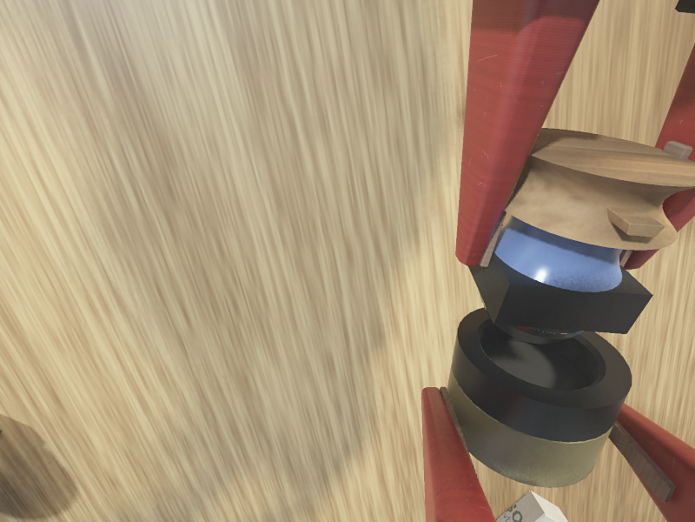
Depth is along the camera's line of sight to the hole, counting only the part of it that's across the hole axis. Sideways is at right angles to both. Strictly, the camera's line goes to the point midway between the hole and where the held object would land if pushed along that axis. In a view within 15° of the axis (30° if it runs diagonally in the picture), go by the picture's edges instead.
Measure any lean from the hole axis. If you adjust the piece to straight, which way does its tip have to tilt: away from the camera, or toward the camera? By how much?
Toward the camera, 5 degrees

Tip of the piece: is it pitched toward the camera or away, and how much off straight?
Away, 5°

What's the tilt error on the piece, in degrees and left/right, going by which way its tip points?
7° left

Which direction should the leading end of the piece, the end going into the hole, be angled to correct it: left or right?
right

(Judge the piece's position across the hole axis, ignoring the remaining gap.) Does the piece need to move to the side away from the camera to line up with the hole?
No

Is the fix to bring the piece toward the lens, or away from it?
Toward the lens, 7.0 mm.

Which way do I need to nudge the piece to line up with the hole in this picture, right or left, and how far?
Right, 4.6 mm

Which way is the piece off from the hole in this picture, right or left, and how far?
Left, 4.6 mm
